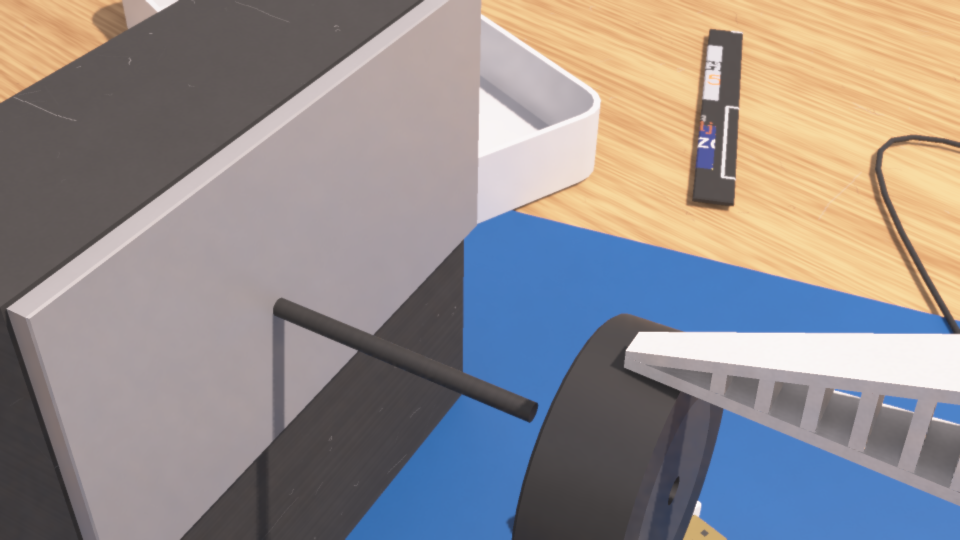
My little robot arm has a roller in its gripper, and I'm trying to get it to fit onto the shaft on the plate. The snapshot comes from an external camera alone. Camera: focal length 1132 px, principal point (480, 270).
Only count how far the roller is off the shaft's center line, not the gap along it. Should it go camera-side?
No.
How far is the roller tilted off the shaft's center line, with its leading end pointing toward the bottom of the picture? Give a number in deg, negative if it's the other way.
2
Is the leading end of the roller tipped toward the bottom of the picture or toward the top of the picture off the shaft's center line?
down
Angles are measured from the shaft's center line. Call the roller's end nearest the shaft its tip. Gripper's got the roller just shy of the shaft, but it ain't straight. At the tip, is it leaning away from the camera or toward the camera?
Away
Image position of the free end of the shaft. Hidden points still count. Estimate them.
(533, 412)
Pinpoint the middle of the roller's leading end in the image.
(578, 454)
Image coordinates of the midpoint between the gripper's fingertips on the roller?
(618, 475)
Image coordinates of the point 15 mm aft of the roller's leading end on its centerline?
(653, 482)
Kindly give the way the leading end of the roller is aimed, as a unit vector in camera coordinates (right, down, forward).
[-0.87, -0.28, 0.40]
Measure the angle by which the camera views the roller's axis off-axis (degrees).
74°
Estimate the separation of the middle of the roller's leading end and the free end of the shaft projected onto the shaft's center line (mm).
12 mm
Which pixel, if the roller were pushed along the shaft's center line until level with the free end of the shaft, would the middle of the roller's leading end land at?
(521, 430)
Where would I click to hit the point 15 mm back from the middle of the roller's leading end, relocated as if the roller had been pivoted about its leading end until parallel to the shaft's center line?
(652, 485)
